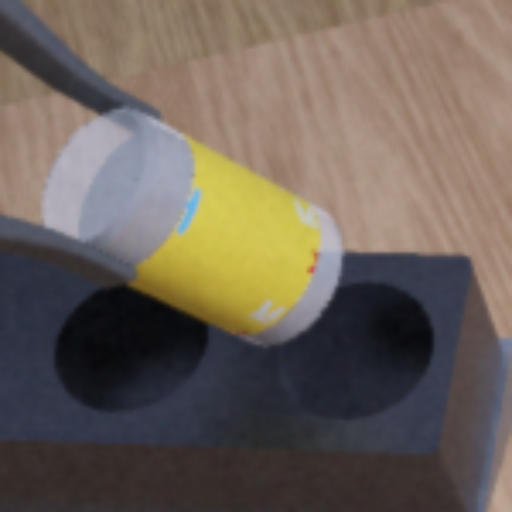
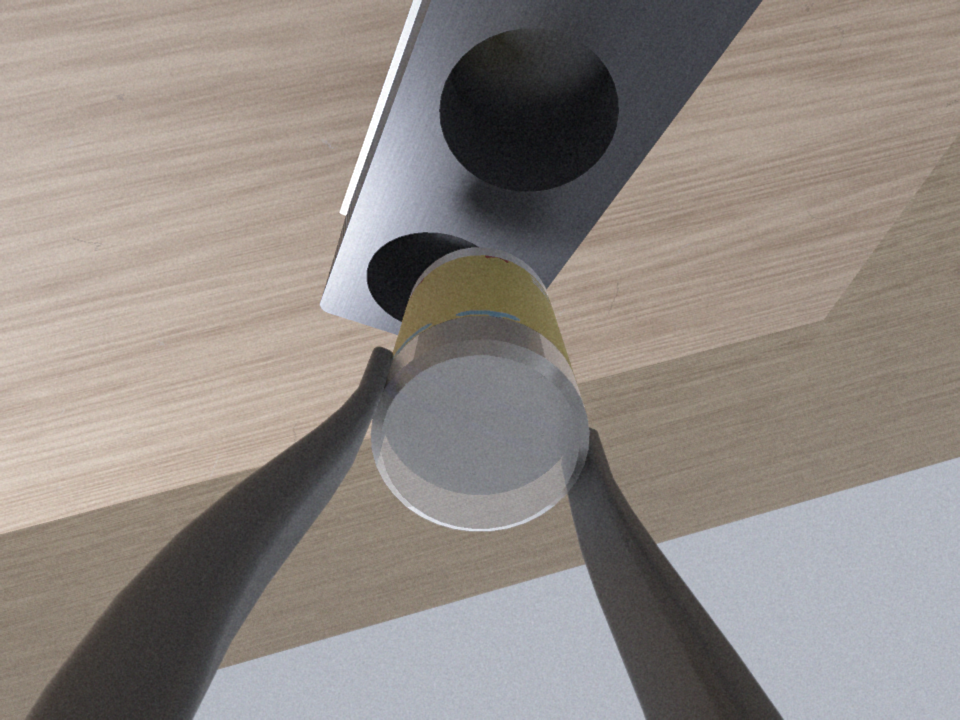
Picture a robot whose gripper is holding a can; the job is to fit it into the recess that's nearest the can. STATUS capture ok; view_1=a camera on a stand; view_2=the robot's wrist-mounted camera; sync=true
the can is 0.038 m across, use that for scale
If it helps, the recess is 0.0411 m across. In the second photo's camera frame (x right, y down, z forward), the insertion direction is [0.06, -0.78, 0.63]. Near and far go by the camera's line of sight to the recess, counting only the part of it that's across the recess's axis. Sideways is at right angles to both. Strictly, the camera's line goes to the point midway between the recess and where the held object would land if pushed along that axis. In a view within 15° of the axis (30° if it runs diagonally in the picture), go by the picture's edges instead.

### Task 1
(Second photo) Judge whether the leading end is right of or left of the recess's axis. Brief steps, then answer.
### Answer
Leading end at [479, 316], recess at [435, 285]
Gap along the axis ≈ 20.0 mm
Pushed straight in, it lands at [483, 264]
Its miss has a component of 45.5 px right
Scale that way ≈ 3.45 px/mm
Offset = 45.5 / 3.45 = 13.2 mm
So: right

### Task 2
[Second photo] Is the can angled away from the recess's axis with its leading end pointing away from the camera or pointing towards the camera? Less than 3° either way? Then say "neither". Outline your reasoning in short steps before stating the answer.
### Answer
If it were straight, the can would be seen about 48° from end-on
It's seen about 19° from end-on
Its back end leans 48 - 19 = 29° towards the camera, so its leading end points away from the camera
So: away

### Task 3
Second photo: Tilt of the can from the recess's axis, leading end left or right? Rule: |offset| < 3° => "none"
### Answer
none

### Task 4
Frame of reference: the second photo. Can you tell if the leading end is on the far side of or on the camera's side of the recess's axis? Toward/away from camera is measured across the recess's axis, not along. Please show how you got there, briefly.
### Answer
The second photo: leading end at [479, 316], recess at [435, 285]
The first photo: leading end at [291, 278], recess at [356, 349]
Let g be the gap along the axis, d the offset away from the second photo's camera, and s the offset to the right in the second photo
s ≈ 13.2 mm
In the second photo it looks 6.1 mm out along the axis: 0.71 g + 0.7 d - 0.03 s = 6.1
In the first photo it looks -7.7 mm across the axis (right is positive): 0.97 d + 0.23 s = -7.7
Solving: g = 20.1 mm, d = -11.1 mm
So: camera's side
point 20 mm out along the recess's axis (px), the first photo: [339, 311]
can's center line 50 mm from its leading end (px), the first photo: [150, 206]
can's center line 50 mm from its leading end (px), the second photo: [479, 398]
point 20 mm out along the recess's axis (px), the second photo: [427, 337]
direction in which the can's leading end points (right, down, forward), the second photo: [0.00, -0.39, 0.92]
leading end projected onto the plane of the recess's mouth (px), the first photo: [309, 317]
